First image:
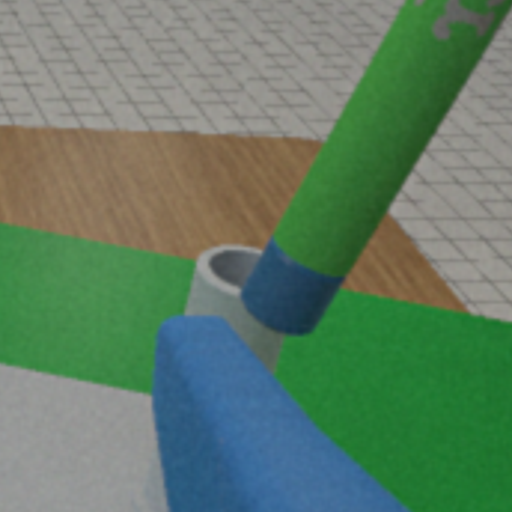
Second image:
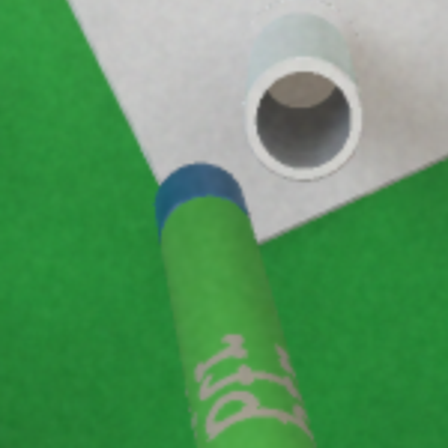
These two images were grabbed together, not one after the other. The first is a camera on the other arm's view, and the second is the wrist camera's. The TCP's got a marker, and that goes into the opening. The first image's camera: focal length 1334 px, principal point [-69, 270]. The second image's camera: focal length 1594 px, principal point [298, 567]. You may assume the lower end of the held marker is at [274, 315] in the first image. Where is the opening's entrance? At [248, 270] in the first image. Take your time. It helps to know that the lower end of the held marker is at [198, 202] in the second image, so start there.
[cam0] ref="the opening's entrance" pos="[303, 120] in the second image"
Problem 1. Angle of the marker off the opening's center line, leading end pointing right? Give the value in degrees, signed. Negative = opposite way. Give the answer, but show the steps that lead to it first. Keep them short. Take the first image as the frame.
Leading end at [274, 315]
30 mm back along its center line: [382, 131]
If it were straight, that would be at [328, 119]
The difference has a component of 55.6 px right
At about 8.11 px/mm, that's 55.6 / 8.11 = 6.9 mm
Its back end leans asin(6.9 / 30) = 13° that way, so its leading end points left
=> -13
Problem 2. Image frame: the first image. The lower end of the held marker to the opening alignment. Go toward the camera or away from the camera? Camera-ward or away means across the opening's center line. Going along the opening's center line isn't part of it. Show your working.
Leading end at [274, 315], opening at [248, 270]
Gap along the axis ≈ 2.7 mm
Pushed straight in, it lands at [269, 331]
Its miss has a component of 53.4 px toward the camera
Scale that way ≈ 3.41 px/mm
Offset = 53.4 / 3.41 = 15.7 mm
=> Away
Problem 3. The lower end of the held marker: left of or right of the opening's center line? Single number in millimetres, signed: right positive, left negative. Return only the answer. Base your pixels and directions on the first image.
5.2
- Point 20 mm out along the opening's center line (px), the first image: [279, 151]
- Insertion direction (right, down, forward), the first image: [-0.10, 0.85, 0.52]
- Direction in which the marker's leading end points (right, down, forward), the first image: [-0.33, 0.80, 0.50]
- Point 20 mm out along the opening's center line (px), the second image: [305, 152]
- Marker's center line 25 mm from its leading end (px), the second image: [220, 293]
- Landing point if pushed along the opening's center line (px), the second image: [199, 197]
